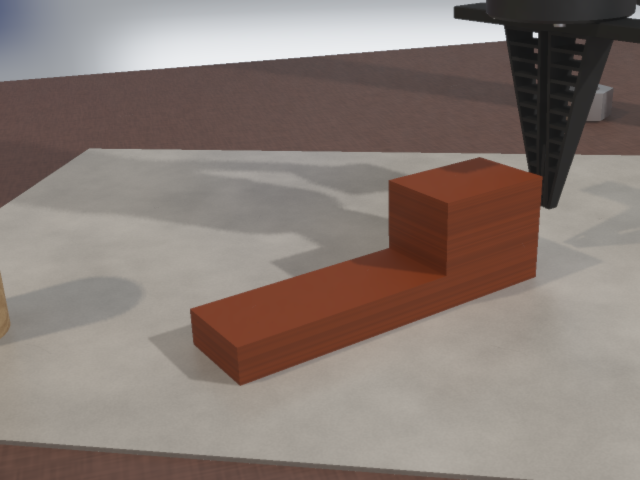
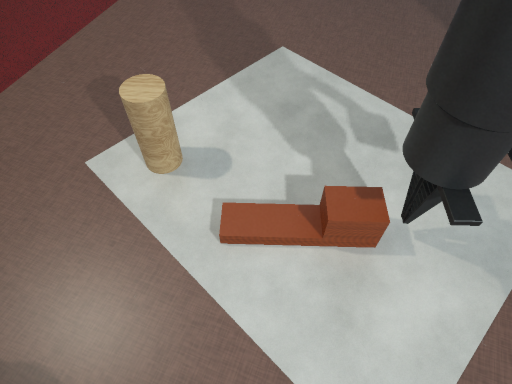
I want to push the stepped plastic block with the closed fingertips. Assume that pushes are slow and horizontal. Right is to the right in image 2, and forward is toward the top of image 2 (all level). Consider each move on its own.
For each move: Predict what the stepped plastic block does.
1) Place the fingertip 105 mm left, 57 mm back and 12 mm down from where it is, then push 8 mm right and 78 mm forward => It slides, and turns clockwise by about 35° (seen from above).
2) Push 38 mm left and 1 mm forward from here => It slides along with almost no turn.
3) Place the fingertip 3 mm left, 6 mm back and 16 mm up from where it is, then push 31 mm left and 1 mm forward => It slides along with almost no turn.
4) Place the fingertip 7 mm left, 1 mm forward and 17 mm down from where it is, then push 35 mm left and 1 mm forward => It slides along with almost no turn.
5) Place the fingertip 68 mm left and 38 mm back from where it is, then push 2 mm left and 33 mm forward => It slides, and turns counterclockwise by about 10° (seen from above).
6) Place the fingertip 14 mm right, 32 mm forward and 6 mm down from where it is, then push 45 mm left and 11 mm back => It slides along with almost no turn.
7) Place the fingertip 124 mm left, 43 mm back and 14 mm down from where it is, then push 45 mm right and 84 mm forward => It slides, and turns clockwise by about 55° (seen from above).
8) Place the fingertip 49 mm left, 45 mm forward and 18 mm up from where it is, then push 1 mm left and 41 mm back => It slides, and turns clockwise by about 15° (seen from above).
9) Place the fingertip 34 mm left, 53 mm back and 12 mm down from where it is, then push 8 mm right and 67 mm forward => It slides, and turns counterclockwise by about 30° (seen from above).
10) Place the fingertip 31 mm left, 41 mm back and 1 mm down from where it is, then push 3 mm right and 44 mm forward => It slides, and turns counterclockwise by about 20° (seen from above).
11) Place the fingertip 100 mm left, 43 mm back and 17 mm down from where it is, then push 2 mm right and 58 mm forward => It slides, and turns clockwise by about 30° (seen from above).
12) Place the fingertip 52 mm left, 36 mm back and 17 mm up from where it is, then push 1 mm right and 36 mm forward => It slides, and turns counterclockwise by about 15° (seen from above).
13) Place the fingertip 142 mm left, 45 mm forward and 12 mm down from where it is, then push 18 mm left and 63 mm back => It slides, and turns counterclockwise by about 25° (seen from above).
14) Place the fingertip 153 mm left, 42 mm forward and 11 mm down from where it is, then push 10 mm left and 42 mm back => It slides, and turns counterclockwise by about 15° (seen from above).
